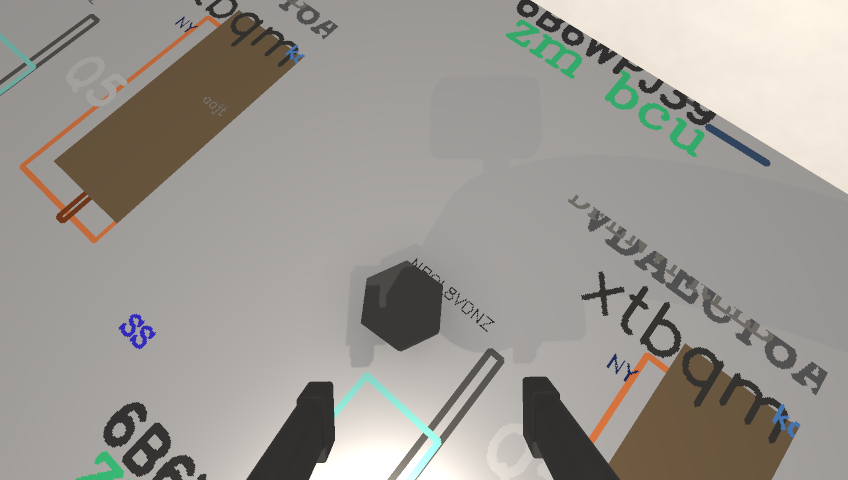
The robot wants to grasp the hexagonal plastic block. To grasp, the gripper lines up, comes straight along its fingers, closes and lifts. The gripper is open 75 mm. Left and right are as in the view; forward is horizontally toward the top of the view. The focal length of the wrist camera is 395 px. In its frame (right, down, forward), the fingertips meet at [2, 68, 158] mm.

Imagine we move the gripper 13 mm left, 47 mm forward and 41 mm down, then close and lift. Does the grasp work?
Yes.
